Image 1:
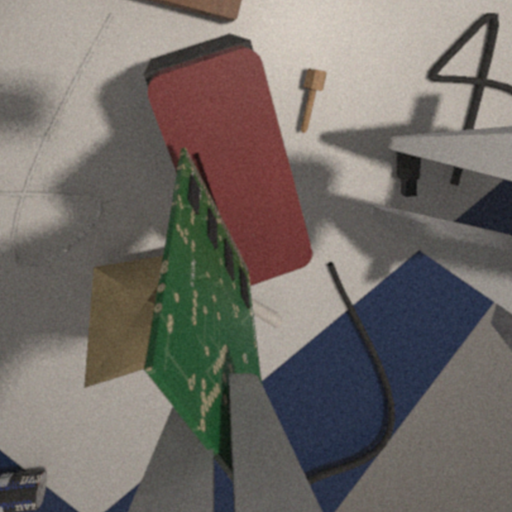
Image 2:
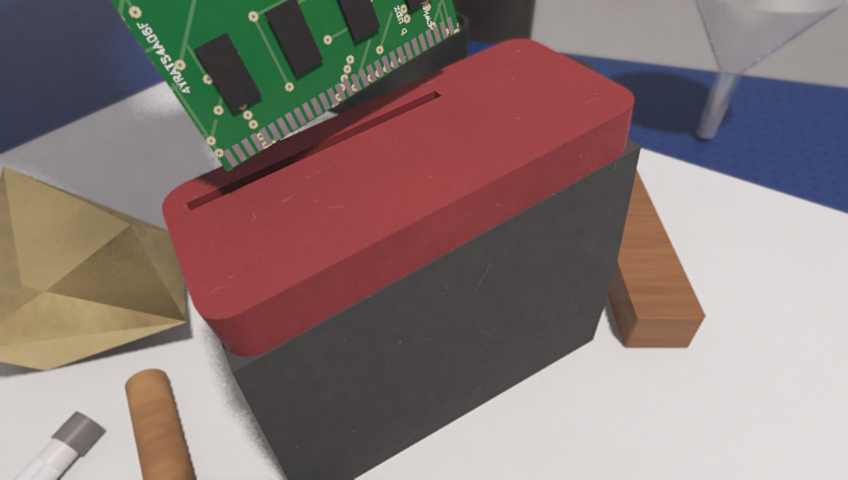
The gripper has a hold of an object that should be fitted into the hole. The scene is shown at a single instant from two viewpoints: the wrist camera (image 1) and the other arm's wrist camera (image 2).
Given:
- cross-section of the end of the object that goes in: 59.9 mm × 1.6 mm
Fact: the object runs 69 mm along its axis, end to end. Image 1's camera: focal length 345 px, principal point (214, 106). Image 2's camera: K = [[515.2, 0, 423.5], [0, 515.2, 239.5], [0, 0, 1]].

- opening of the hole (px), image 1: (218, 220)
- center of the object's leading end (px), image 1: (217, 213)
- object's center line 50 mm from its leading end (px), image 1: (220, 357)
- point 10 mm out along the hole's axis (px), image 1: (221, 236)
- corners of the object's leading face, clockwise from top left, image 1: (182, 150), (186, 148), (247, 267), (243, 268)
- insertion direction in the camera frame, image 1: [-0.12, -0.25, 0.96]
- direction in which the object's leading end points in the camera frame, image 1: [-0.01, -0.38, 0.92]
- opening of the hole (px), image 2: (321, 146)
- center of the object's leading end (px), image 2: (350, 95)
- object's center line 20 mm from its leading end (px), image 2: (309, 0)
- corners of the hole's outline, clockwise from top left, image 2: (186, 203), (435, 90), (441, 95), (189, 211)
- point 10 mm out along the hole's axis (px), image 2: (308, 107)
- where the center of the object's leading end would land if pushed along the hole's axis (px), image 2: (360, 132)
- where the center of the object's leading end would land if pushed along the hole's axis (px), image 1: (214, 200)
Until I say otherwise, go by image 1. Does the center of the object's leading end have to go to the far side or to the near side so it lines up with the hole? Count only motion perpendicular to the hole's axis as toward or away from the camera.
far side
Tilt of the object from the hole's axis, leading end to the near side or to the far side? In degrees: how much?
near side, 6°
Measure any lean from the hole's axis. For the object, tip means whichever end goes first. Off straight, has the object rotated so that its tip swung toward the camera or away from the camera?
Toward the camera
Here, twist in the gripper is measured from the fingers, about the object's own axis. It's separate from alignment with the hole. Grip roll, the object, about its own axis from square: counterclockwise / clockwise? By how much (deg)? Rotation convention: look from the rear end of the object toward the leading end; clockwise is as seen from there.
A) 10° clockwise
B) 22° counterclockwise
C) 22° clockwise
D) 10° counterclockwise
B
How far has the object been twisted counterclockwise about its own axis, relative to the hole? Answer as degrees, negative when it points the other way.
6
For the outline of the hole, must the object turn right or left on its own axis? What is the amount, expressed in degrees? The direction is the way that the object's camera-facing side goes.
right, 6°
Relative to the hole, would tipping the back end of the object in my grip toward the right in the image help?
Yes
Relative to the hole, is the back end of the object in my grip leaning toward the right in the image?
No
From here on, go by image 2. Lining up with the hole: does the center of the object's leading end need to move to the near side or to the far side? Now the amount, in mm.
near side, 1 mm
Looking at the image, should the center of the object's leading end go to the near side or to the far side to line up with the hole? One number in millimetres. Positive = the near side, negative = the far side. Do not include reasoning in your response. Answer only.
1
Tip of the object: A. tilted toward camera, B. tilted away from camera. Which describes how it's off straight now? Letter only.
A
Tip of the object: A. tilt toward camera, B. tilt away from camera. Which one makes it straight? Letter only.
B
